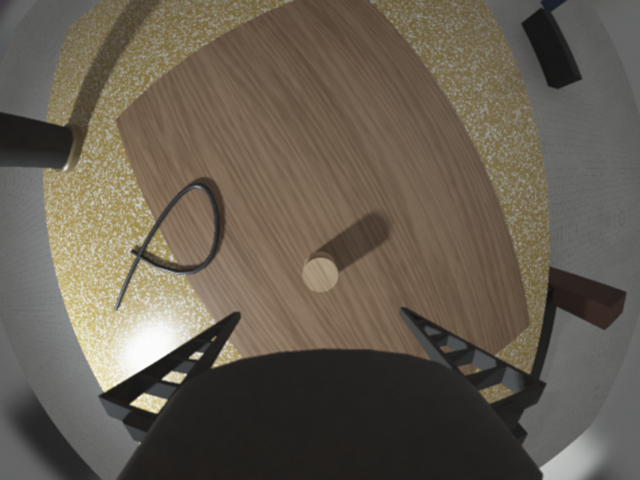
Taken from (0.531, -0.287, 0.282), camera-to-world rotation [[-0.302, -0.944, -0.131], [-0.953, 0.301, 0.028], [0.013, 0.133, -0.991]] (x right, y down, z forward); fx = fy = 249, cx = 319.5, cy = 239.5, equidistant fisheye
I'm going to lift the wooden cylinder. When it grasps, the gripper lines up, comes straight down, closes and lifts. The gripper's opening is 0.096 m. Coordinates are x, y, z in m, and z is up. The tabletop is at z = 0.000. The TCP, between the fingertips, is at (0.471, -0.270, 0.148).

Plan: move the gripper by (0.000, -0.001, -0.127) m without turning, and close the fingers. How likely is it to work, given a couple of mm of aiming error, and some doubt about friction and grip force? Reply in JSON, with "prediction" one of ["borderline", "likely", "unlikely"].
{"prediction": "likely"}
